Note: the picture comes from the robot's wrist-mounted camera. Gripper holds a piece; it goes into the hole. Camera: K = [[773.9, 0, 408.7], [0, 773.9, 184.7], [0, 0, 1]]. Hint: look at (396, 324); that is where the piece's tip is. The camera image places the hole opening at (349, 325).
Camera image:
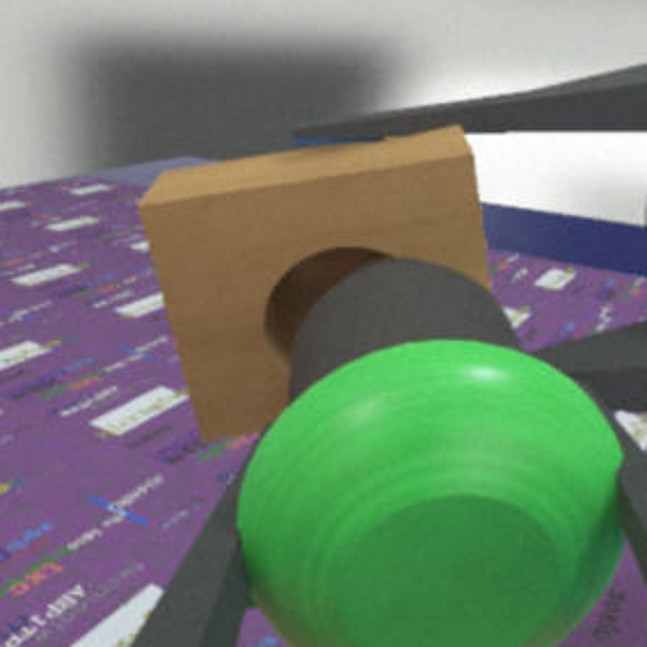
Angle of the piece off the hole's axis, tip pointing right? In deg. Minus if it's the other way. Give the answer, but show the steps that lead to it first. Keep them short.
Tip at (396, 324)
50 mm back along its center line: (432, 500)
If it were straight, that would be at (416, 504)
The difference has a component of 16.8 px right
At about 7.39 px/mm, that's 16.8 / 7.39 = 2.3 mm
Its back end leans asin(2.3 / 50) = 3° that way, so its tip points left
=> -3

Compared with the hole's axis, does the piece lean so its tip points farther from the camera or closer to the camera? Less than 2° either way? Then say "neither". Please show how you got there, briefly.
If it were straight, the piece would be seen about 29° from end-on
It's seen about 29° from end-on
Its back end leans 29 - 29 = 0°
=> neither
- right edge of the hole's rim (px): (434, 320)
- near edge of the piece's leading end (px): (393, 258)
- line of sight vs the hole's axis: 29°
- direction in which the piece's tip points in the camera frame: [-0.11, -0.30, 0.95]
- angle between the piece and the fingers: 9°
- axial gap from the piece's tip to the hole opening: 2.9 mm
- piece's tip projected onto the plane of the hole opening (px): (395, 317)
